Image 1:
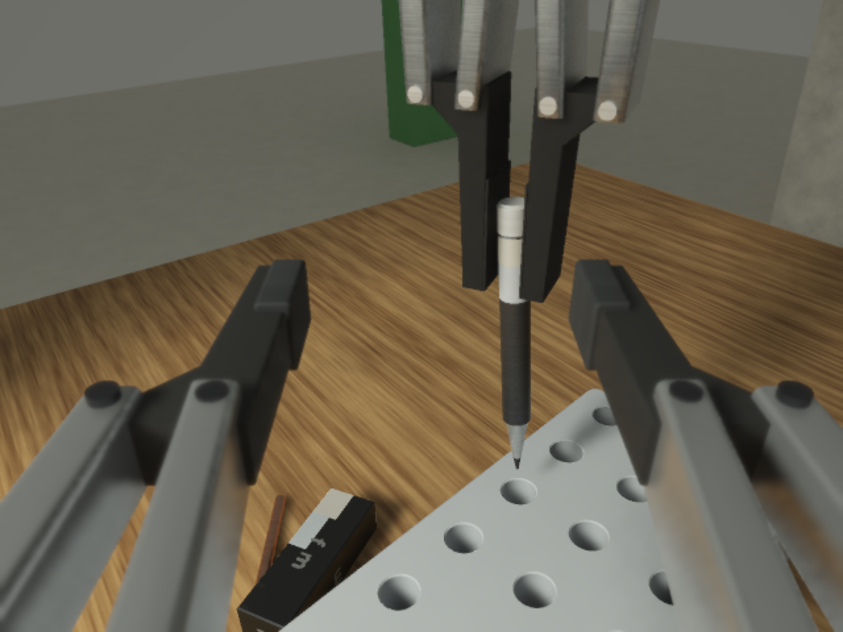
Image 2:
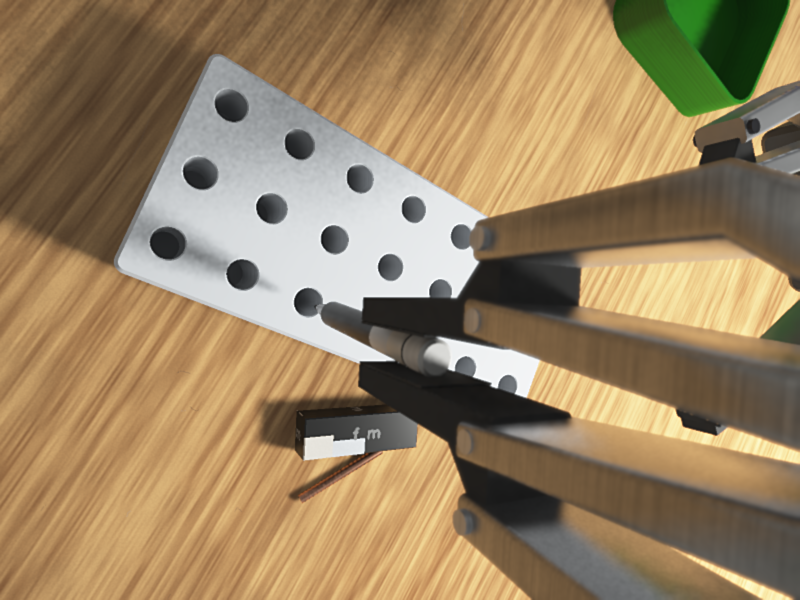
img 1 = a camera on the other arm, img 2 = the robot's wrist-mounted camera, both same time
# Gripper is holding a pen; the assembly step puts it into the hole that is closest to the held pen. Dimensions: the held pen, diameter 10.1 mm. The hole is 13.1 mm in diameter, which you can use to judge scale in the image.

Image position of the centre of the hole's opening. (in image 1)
(518, 490)
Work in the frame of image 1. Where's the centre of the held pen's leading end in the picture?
(517, 468)
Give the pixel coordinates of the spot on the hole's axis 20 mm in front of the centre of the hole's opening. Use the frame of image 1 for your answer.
(520, 450)
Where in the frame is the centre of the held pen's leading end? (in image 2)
(315, 306)
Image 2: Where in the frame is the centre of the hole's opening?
(308, 302)
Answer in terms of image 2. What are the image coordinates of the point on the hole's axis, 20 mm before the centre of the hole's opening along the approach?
(322, 305)
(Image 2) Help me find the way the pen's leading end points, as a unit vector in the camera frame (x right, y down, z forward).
[-0.44, -0.12, 0.89]
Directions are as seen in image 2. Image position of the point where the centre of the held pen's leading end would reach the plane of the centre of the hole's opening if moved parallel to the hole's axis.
(307, 304)
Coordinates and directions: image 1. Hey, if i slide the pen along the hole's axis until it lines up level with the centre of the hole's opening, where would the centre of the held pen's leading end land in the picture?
(516, 489)
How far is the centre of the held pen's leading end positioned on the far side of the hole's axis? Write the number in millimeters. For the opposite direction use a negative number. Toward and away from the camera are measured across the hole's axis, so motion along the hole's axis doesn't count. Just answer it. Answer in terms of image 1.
0.4
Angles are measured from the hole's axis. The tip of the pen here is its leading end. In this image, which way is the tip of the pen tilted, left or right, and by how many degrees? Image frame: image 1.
Right, 2.8 degrees
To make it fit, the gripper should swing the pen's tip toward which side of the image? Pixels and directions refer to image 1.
Left
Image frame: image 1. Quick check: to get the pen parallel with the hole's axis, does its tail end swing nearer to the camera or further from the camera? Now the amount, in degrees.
Nearer, 1.4°
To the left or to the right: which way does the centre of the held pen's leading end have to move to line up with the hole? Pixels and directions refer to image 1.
Right
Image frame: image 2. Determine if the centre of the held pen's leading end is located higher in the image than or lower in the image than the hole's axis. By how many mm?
Lower, 1.1 mm
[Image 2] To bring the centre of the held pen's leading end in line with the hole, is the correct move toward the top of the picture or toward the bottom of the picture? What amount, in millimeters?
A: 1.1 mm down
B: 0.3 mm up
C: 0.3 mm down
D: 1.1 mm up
D
